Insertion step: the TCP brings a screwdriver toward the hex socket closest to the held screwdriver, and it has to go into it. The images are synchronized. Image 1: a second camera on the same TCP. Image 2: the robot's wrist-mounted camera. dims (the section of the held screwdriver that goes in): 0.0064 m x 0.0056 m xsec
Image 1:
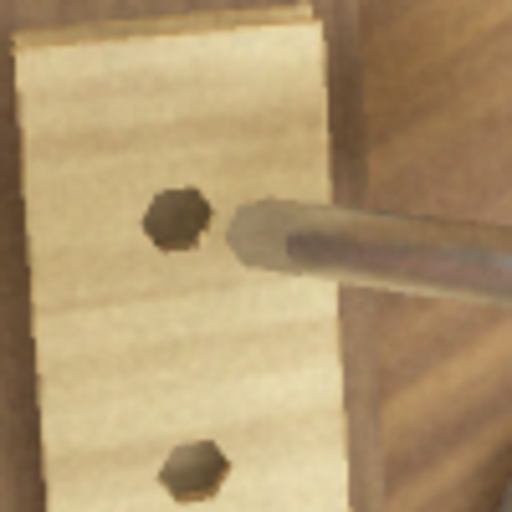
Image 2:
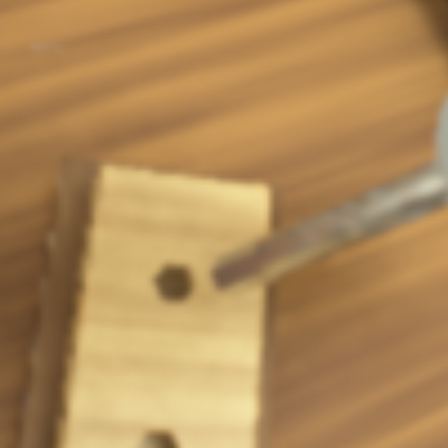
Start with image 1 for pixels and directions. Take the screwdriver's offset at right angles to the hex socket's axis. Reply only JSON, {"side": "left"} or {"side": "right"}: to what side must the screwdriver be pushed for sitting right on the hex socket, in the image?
{"side": "left"}
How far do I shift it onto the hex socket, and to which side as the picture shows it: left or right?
5.7 mm to the left
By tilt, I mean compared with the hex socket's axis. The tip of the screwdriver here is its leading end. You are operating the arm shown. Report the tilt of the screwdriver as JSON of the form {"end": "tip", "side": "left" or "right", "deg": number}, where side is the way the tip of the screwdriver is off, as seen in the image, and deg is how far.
{"end": "tip", "side": "left", "deg": 28}
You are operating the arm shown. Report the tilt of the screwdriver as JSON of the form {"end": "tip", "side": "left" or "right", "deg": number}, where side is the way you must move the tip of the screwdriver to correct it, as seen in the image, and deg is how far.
{"end": "tip", "side": "right", "deg": 28}
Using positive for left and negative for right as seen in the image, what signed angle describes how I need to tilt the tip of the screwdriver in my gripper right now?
-28°
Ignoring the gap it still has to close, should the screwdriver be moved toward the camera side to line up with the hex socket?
Yes
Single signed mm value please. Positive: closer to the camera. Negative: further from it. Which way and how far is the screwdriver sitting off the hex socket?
-1.7
